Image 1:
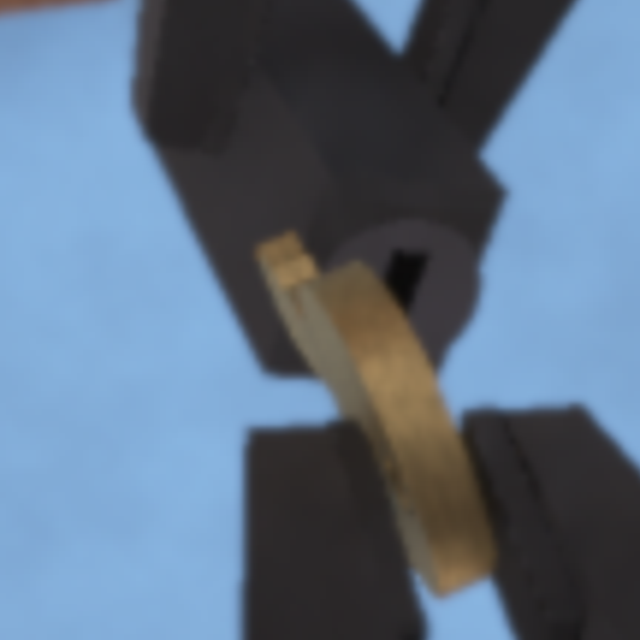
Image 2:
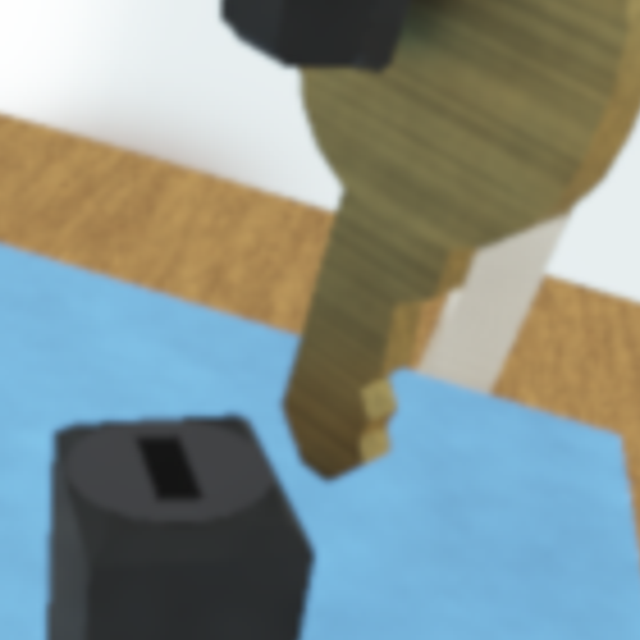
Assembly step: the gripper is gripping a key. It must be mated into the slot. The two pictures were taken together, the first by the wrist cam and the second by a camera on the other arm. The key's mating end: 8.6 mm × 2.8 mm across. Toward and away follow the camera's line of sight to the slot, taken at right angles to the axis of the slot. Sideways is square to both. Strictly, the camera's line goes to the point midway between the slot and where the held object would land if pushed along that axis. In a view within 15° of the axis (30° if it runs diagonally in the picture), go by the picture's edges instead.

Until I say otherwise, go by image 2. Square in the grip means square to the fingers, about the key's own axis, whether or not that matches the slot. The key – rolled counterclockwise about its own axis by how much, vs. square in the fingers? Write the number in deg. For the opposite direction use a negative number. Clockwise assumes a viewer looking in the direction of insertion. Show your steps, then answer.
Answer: Across its tip, its midline runs from (314, 457) to (341, 476)
Square in the fingers, that would run from (318, 455) to (336, 478)
So it's rolled about 18° counterclockwise
So: 18
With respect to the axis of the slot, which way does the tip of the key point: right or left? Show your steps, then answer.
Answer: Tip at (327, 466)
20 mm back along its center line: (416, 194)
If it were straight, that would be at (379, 173)
The difference has a component of 37.9 px right
At about 17.29 px/mm, that's 37.9 / 17.29 = 2.2 mm
Its rear end leans asin(2.2 / 20) = 6° that way, so its tip points left
So: left
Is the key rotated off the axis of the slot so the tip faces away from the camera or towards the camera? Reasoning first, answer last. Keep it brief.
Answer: If it were straight, the key would be seen about 61° from end-on
It's seen about 55° from end-on
Its rear end leans 61 - 55 = 6° towards the camera, so its tip points away from the camera
So: away
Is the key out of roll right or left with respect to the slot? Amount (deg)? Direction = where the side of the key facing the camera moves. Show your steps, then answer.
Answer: Across its tip, its midline runs from (314, 457) to (341, 476)
Matched to the slot, that would run from (323, 455) to (332, 478)
So it's rolled about 32° right
So: right, 32°
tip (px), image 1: (280, 265)
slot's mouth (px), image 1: (394, 301)
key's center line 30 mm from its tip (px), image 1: (401, 437)
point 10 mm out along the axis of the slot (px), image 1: (437, 370)
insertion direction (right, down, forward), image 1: [-0.22, -0.59, 0.78]
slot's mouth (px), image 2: (168, 468)
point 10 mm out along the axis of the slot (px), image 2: (181, 334)
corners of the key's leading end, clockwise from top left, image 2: (300, 463), (328, 450), (354, 470), (327, 483)
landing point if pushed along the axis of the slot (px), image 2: (325, 477)
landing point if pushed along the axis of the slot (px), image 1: (277, 260)
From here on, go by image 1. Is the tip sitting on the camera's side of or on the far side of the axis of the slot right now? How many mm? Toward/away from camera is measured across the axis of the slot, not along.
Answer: camera's side, 9.1 mm
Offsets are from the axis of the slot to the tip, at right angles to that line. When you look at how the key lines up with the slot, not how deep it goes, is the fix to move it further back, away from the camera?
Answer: Yes
